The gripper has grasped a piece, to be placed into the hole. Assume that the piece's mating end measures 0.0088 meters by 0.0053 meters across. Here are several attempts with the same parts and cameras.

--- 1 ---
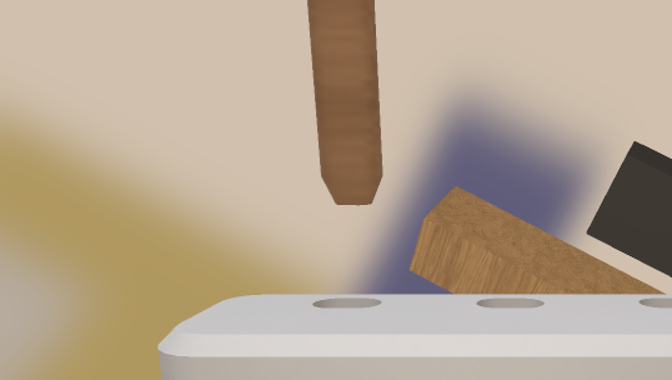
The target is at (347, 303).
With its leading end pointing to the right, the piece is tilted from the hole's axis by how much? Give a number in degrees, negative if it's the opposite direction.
1

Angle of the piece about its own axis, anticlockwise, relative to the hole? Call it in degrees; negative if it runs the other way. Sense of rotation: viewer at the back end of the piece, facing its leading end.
0
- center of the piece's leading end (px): (354, 203)

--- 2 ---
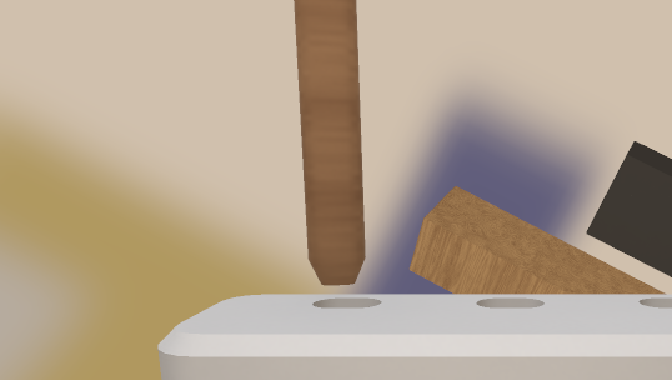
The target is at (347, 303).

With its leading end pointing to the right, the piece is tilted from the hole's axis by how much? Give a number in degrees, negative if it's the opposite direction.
0

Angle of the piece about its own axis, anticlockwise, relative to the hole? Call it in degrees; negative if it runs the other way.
16
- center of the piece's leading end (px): (338, 283)

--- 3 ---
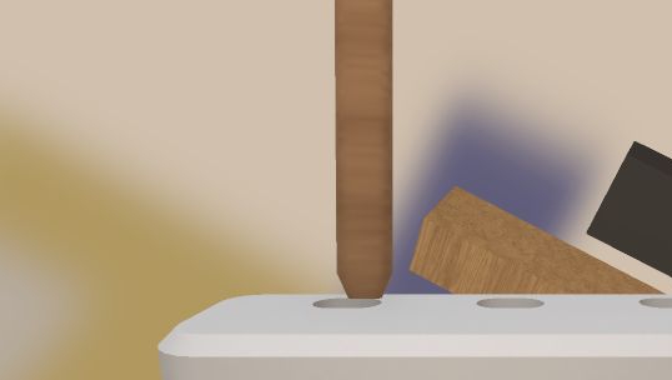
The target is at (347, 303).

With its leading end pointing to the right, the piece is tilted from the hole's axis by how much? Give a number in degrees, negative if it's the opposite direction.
-2

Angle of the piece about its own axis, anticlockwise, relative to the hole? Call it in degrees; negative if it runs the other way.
8
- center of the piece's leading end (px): (365, 298)

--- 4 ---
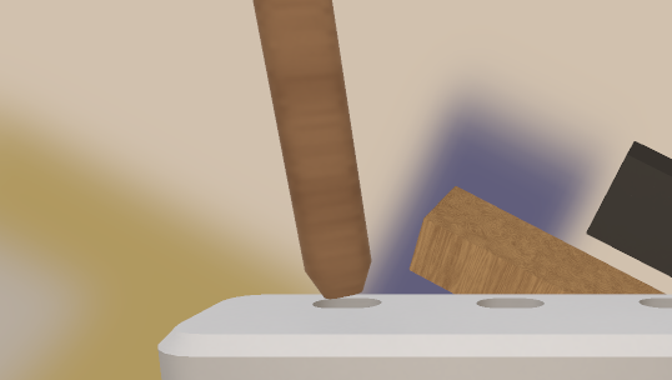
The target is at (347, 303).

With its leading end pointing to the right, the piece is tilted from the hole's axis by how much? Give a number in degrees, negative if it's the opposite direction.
6

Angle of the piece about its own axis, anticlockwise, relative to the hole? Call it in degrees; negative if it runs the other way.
21
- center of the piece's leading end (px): (343, 293)

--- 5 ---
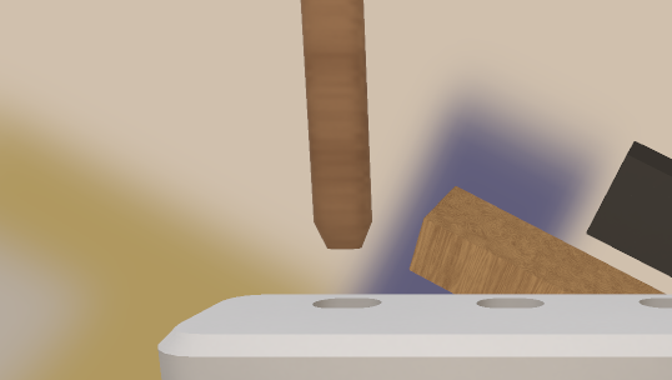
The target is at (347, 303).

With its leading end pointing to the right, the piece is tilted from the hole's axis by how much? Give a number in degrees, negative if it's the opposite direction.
0

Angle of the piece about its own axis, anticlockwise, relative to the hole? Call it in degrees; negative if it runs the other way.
0
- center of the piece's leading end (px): (344, 247)

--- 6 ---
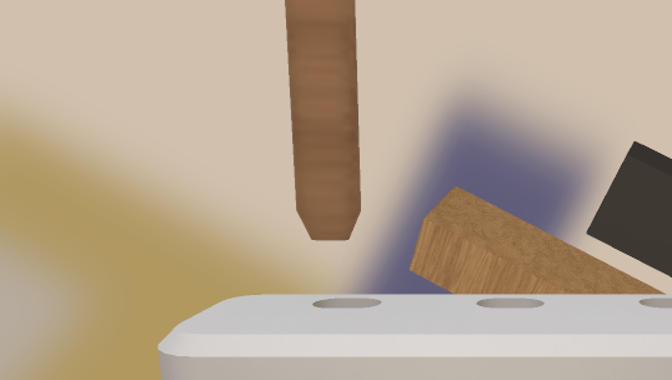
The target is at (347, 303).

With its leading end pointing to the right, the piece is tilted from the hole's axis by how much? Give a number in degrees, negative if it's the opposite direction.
-1

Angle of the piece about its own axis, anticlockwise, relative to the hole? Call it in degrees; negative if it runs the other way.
1
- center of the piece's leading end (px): (330, 238)

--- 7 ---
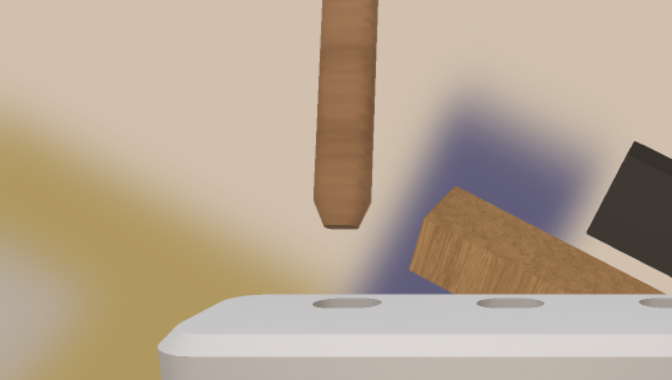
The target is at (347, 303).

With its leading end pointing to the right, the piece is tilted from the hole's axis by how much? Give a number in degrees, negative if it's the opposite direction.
-5

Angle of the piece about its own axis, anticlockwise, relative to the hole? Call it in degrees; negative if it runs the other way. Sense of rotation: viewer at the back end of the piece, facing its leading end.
-4
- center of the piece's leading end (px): (341, 227)

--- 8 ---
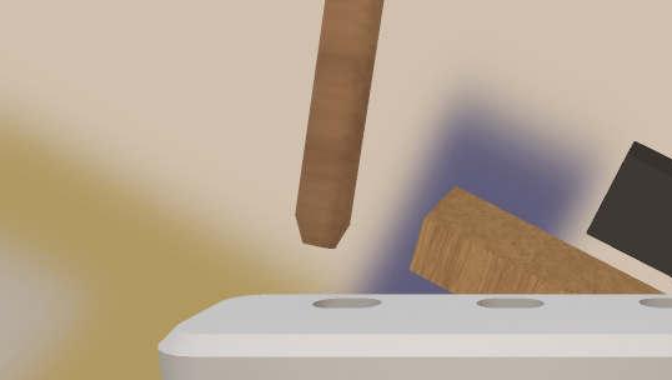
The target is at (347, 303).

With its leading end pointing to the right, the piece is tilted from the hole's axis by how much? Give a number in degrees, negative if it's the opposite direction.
-11

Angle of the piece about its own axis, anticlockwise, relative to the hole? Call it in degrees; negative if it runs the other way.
-21
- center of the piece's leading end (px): (318, 245)
